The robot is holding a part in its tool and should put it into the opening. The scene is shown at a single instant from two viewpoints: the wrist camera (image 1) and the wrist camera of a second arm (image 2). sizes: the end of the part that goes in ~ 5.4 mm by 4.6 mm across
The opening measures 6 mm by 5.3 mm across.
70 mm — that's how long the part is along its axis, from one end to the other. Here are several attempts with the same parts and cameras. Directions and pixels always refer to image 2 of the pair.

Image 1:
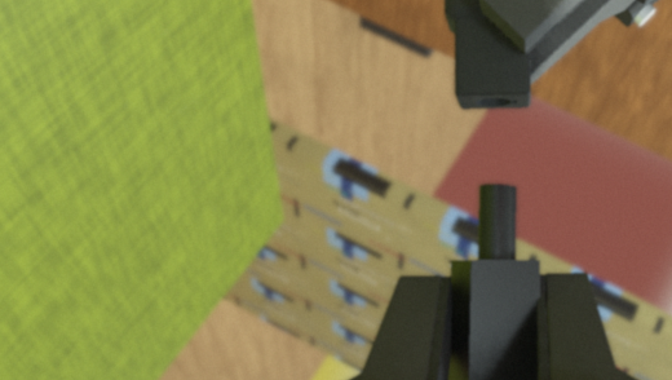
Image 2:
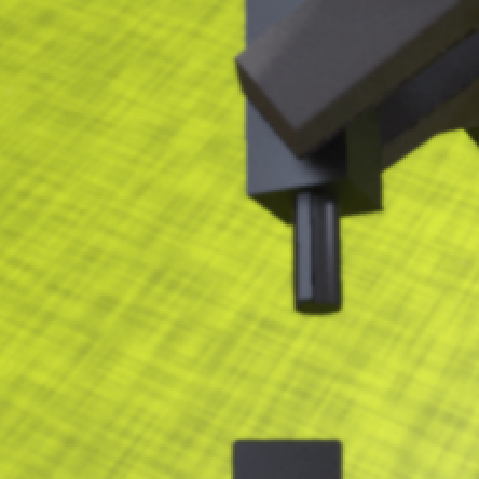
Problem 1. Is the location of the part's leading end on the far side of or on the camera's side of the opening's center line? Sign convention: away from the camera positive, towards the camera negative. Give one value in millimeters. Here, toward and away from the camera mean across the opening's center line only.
-0.2
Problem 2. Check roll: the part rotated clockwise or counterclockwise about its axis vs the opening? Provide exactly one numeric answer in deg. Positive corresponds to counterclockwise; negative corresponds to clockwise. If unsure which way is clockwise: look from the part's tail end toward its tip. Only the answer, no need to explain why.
-21

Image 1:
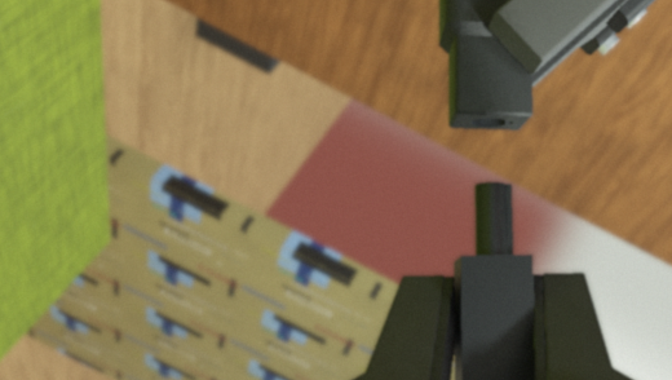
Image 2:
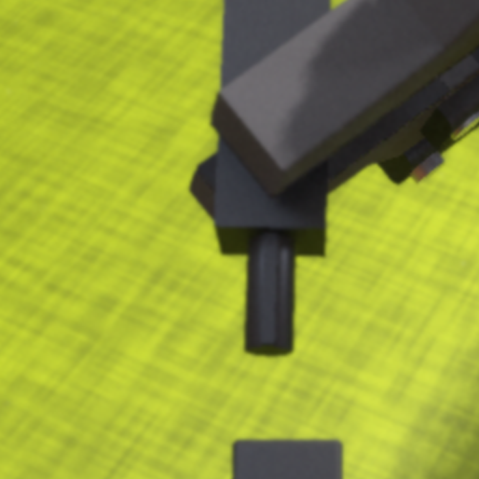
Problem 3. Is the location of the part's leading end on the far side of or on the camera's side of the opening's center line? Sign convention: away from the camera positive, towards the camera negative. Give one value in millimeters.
-0.3
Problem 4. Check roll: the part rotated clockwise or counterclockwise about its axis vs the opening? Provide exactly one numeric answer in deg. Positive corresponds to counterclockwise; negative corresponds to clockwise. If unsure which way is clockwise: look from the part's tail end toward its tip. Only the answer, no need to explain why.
1

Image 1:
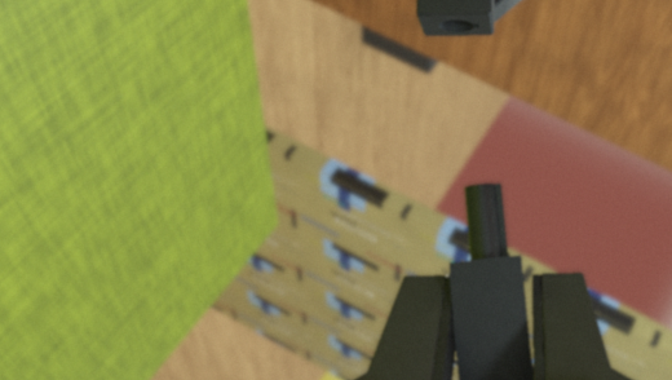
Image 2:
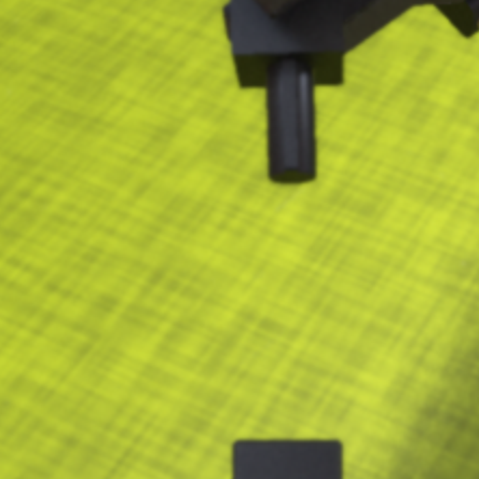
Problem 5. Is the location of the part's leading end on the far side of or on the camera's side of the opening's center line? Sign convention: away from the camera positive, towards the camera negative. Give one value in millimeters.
-3.5
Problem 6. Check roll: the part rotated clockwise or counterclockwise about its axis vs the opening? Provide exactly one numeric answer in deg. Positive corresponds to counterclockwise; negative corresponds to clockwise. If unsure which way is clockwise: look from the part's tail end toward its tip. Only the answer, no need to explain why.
0

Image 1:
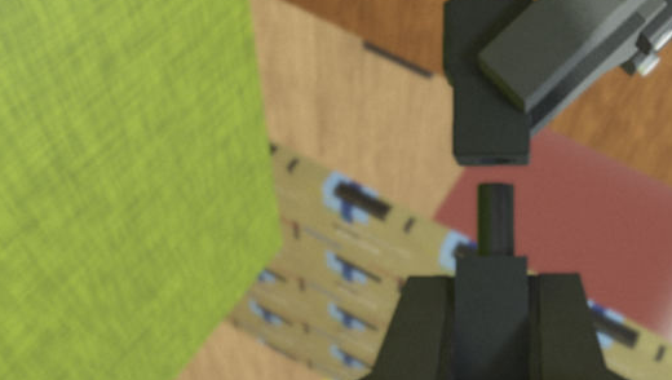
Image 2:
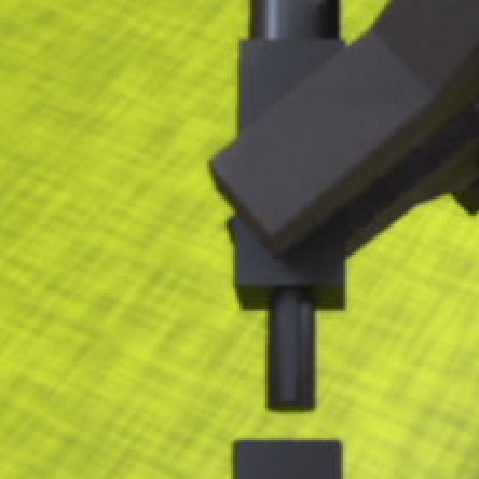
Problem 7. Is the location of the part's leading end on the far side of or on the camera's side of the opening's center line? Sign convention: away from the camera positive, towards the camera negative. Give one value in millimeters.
0.0
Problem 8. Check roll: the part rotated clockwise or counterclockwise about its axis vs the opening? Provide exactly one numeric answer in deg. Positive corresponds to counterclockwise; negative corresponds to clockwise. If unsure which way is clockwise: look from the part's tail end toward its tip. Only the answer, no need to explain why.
0
